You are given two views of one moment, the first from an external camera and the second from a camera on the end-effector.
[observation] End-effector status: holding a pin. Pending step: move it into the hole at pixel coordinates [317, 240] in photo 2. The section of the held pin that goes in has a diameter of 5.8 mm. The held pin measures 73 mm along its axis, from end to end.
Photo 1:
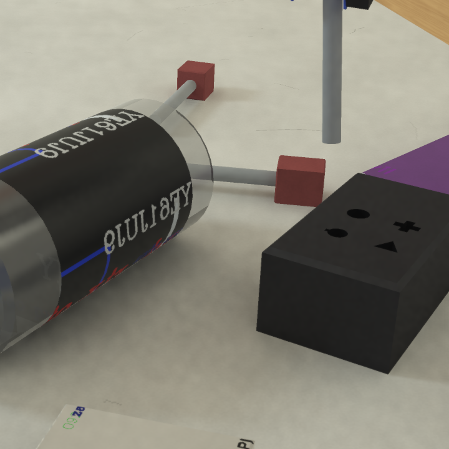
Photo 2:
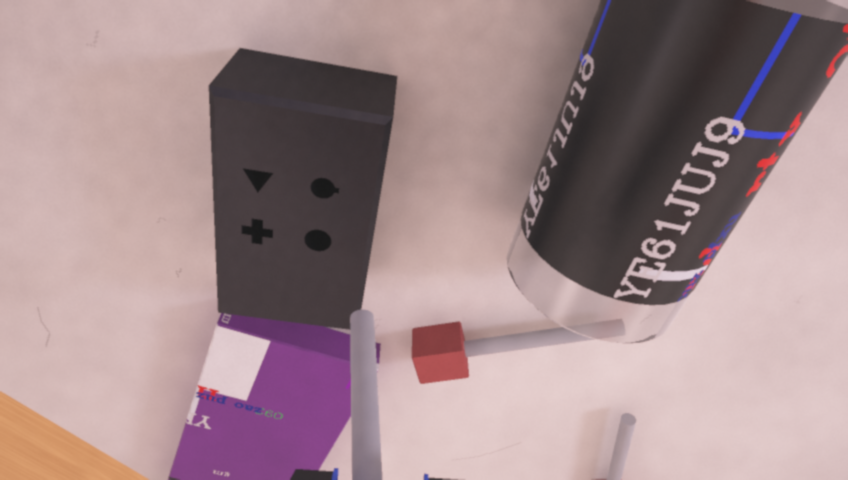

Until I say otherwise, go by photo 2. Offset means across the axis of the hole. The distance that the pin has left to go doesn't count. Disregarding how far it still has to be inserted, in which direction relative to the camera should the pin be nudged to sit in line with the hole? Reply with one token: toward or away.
toward
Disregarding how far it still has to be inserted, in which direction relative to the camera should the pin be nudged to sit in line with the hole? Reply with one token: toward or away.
toward
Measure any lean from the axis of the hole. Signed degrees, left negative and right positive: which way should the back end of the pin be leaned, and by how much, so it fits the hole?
-6.8°
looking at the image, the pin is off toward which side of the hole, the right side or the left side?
the right side
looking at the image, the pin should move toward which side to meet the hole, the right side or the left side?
the left side
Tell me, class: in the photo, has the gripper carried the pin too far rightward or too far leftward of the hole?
It has carried it too far rightward.
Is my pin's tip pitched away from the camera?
No.
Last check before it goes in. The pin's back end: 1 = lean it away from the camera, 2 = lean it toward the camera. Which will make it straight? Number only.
2
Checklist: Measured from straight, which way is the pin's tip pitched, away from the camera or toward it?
The tip is pitched 2.9° toward the camera.
